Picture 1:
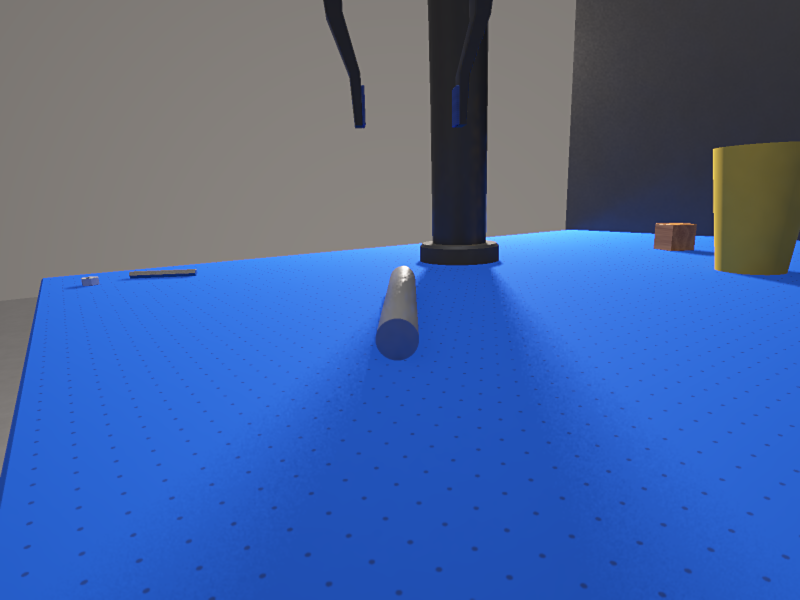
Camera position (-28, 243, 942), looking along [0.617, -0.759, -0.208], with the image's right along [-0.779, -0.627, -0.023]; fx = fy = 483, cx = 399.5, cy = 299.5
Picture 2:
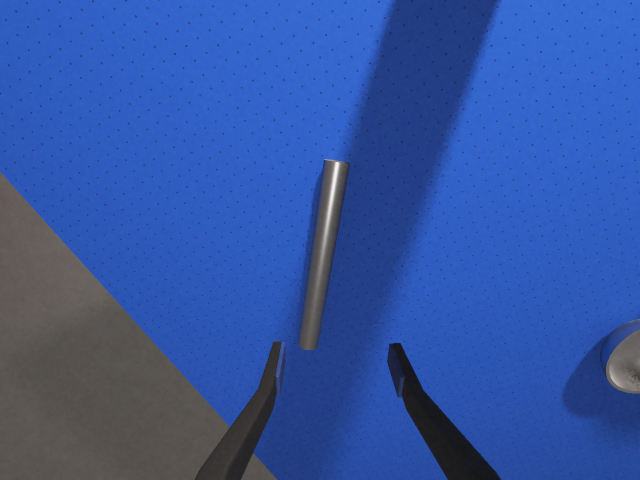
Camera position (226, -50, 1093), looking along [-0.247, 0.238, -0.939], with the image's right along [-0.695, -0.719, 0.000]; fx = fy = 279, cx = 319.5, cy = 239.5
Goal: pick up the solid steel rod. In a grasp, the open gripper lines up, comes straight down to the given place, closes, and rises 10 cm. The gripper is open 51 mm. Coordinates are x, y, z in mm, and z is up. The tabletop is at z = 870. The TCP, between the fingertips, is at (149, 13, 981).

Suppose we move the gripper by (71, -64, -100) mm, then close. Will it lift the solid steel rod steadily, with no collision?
No.

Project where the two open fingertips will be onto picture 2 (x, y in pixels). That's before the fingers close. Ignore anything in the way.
(291, 144) and (362, 145)

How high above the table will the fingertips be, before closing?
12 mm

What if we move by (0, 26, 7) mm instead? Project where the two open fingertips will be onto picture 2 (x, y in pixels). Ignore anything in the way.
(248, 389) and (351, 390)

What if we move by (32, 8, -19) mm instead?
(236, 300) and (331, 301)

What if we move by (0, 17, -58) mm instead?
(278, 305) and (350, 306)

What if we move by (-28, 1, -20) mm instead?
(323, 354) and (409, 355)

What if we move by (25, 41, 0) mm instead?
(195, 367) and (295, 369)

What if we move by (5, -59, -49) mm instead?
(354, 234) and (438, 235)

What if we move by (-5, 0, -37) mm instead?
(298, 313) and (379, 314)

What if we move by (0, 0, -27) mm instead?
(290, 318) and (377, 319)
